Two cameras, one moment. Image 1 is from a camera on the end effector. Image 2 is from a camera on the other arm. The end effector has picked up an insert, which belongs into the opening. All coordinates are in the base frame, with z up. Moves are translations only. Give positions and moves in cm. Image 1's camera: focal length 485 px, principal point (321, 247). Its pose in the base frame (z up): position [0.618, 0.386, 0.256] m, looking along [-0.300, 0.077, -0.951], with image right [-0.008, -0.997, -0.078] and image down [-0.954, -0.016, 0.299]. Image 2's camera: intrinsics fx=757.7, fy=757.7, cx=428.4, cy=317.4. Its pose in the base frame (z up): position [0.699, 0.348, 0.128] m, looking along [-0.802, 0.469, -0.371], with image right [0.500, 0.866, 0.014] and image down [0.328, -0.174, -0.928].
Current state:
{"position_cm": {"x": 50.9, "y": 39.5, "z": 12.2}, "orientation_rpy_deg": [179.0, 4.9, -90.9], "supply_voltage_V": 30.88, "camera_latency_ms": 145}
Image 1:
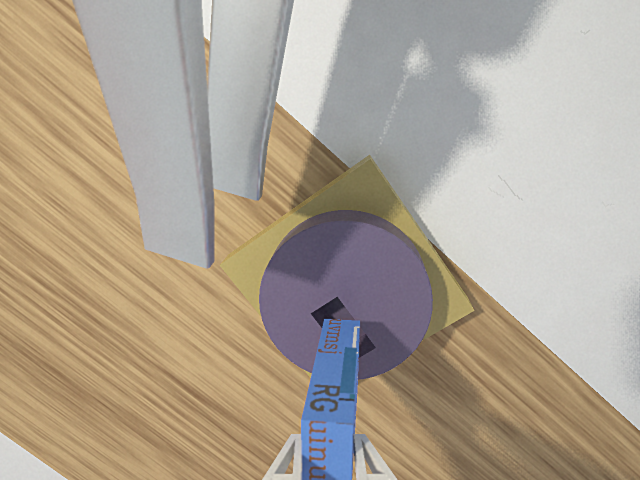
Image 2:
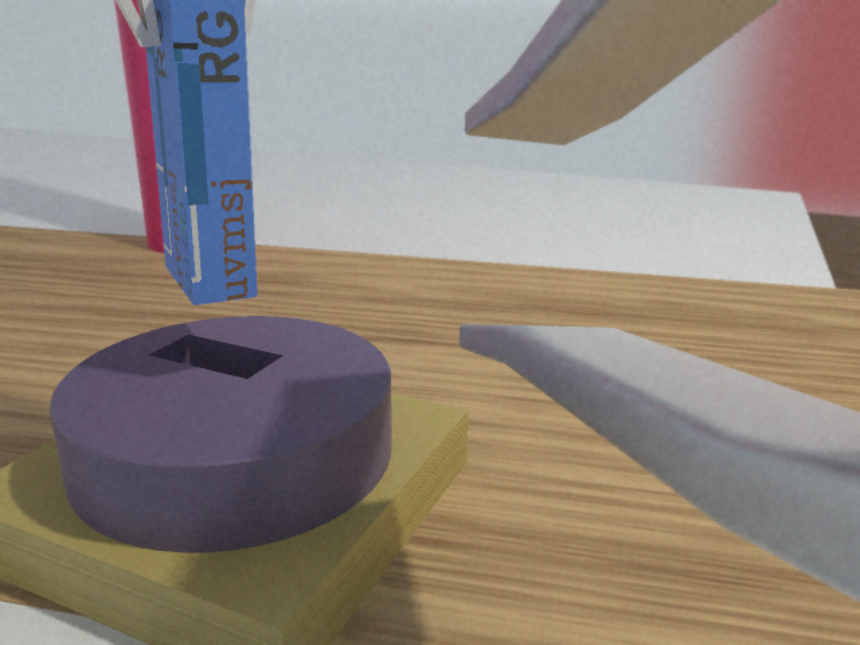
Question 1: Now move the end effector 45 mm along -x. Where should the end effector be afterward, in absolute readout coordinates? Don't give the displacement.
{"x": 46.4, "y": 39.5, "z": 12.2}
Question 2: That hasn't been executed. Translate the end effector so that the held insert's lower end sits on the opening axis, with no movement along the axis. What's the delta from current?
{"x": 0.0, "y": 0.0, "z": 0.0}
